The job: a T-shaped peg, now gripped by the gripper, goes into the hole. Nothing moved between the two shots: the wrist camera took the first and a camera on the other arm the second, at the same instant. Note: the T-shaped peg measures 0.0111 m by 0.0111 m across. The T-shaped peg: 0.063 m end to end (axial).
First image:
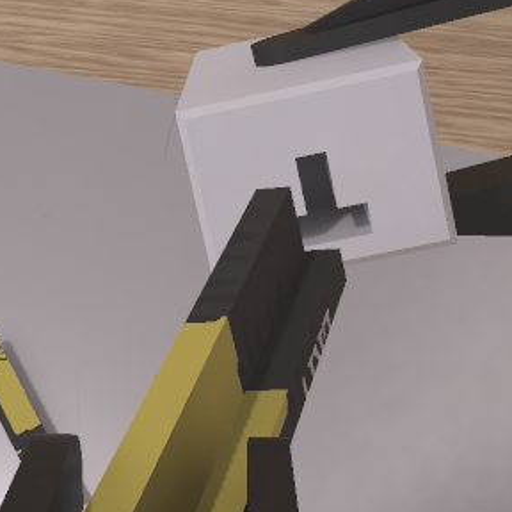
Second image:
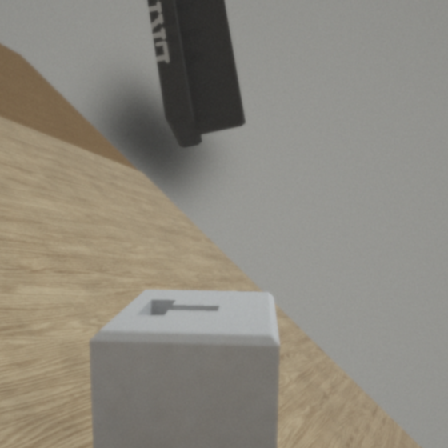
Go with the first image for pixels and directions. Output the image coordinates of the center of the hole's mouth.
(319, 198)

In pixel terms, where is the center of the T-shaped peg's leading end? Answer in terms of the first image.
(285, 232)

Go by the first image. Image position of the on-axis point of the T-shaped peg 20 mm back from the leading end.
(236, 341)

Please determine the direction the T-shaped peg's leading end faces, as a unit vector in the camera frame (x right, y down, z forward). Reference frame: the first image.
[0.29, -0.39, 0.88]

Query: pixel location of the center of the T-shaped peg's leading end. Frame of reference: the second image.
(209, 130)

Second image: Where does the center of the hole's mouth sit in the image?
(181, 307)

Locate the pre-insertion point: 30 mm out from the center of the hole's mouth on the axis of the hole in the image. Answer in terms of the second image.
(180, 100)

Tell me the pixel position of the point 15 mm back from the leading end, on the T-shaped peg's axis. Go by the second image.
(194, 38)

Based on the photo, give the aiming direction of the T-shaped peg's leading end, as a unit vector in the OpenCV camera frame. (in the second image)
[0.15, 0.98, -0.13]

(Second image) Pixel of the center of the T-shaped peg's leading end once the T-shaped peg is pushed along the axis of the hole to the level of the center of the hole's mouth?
(208, 302)

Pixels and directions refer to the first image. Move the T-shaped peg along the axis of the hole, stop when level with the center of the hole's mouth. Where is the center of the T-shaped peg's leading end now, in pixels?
(279, 176)

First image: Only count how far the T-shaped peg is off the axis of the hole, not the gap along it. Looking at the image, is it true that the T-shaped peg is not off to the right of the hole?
Yes

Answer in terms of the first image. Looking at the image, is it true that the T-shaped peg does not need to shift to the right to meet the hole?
No

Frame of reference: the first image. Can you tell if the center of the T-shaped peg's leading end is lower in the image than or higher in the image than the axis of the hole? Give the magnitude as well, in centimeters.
0.27 cm higher

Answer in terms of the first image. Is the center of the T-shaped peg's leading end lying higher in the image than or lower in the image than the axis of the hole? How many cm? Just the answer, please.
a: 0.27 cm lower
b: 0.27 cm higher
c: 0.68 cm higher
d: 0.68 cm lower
b

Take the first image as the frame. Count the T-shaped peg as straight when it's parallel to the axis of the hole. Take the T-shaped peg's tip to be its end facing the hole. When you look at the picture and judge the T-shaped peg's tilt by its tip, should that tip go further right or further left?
The tip should go further left.

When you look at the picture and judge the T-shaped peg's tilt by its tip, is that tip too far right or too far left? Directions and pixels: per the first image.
The tip is too far right.

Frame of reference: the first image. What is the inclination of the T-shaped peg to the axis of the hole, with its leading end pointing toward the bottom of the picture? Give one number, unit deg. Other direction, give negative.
-14
